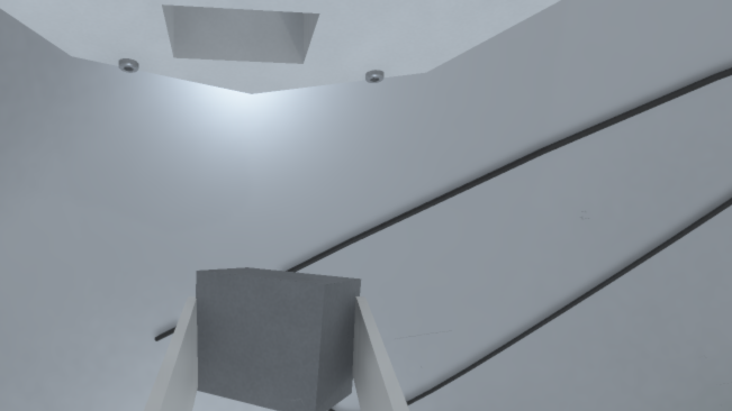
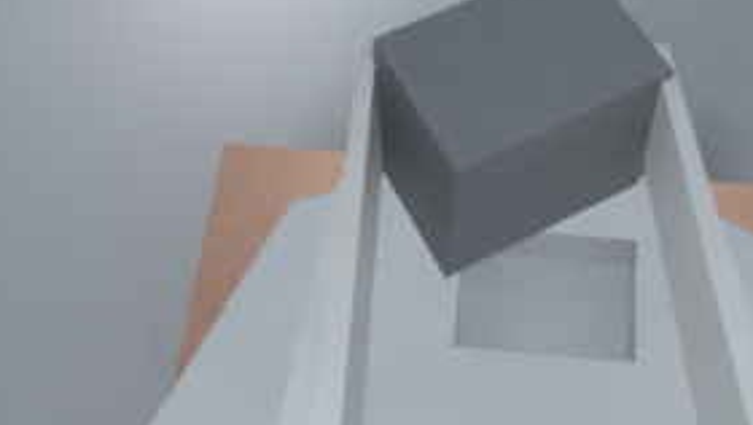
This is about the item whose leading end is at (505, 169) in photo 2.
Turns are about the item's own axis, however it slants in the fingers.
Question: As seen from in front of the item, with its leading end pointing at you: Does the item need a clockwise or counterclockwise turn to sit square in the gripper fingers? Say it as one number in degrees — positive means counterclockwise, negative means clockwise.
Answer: +28.6
